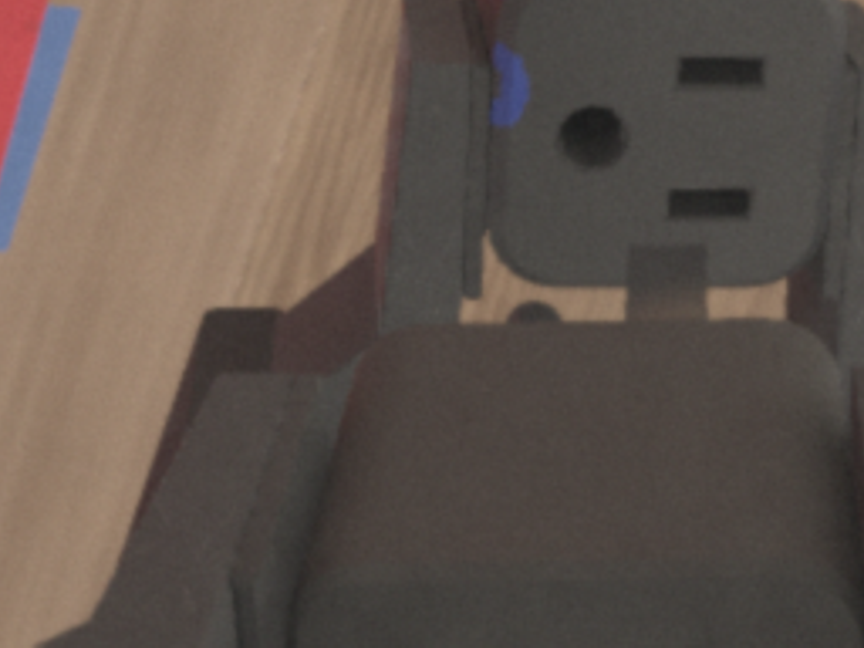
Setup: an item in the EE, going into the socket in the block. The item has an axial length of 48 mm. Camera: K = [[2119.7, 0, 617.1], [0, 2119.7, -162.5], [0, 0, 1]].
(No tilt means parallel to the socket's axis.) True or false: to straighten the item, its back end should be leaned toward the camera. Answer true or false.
false

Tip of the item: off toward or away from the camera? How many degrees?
Away, 2°
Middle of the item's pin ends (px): (606, 321)
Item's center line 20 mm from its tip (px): (598, 461)

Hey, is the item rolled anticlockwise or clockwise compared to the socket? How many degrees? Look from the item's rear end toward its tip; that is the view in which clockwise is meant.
Anticlockwise, 6°

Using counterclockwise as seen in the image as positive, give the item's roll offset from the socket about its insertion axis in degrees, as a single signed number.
6
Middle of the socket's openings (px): (658, 139)

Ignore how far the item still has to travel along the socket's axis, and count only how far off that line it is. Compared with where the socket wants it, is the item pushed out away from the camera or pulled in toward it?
Pushed out
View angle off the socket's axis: 26°

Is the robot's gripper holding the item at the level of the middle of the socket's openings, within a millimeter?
No
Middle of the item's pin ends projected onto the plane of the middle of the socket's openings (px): (584, 228)
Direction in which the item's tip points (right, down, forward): [0.03, -0.29, 0.96]

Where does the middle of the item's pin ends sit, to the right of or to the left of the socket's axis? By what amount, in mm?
Left, 8.4 mm

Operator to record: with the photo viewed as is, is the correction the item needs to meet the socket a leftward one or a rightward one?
Rightward

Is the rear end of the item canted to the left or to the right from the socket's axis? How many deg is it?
Left, 8°

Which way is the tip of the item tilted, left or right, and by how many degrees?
Right, 8 degrees
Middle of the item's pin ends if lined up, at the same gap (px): (687, 225)
